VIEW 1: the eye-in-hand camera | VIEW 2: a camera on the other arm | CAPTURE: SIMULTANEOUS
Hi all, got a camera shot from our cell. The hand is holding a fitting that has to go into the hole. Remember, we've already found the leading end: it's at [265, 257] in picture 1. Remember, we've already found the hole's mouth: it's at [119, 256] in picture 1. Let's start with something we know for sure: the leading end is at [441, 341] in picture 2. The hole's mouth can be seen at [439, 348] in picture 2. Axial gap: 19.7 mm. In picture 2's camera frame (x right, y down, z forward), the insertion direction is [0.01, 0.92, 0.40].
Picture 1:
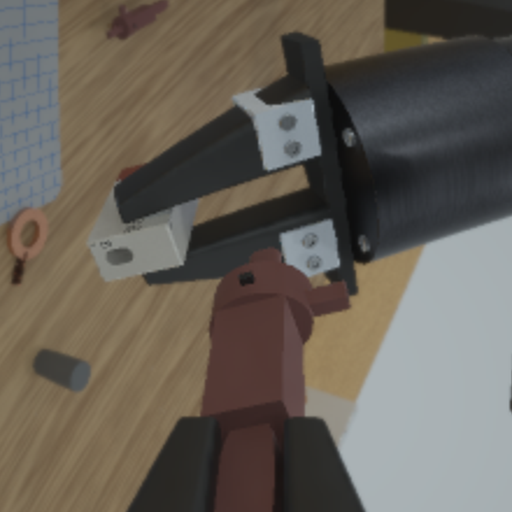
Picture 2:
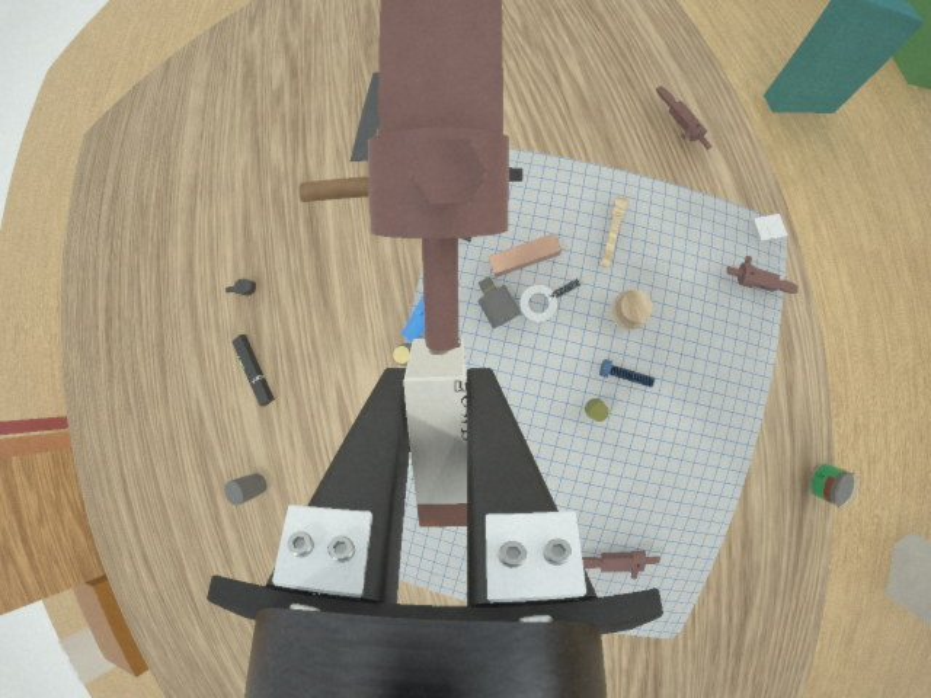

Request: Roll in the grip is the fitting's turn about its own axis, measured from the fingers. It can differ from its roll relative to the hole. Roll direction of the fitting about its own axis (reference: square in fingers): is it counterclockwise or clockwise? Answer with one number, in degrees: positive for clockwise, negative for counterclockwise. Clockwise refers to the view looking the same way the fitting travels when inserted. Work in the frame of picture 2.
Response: -16
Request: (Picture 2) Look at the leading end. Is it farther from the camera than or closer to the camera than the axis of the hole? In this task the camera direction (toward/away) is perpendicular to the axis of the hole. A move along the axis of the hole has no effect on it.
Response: Closer
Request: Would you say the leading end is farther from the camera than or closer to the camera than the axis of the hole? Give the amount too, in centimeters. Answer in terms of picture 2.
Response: Closer, 4.31 cm
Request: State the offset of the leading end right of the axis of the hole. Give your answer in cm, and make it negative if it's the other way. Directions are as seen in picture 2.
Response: 0.05
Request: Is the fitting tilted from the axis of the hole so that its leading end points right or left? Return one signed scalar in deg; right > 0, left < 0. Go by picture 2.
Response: -1
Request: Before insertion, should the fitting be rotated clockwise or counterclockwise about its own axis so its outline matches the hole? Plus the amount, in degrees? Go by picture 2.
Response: Clockwise, 5 deg
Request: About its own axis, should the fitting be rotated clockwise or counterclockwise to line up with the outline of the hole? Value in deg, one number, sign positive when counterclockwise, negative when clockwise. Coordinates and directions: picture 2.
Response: -5
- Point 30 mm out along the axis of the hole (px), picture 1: [94, 323]
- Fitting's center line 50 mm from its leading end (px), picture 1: [255, 407]
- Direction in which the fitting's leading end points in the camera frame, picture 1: [-0.01, -0.70, 0.72]
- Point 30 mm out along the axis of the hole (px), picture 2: [434, 231]
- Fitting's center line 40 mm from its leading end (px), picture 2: [438, 50]
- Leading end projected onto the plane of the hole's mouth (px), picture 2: [446, 452]
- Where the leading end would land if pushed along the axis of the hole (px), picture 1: [268, 217]
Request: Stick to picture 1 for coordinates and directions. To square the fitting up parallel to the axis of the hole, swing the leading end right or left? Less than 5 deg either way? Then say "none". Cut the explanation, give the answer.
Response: none
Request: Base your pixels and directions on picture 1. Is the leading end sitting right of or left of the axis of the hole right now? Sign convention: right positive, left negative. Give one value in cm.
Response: 3.68
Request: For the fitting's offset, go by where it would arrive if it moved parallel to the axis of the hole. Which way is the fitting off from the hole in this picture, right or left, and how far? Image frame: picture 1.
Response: Right, 36.8 mm
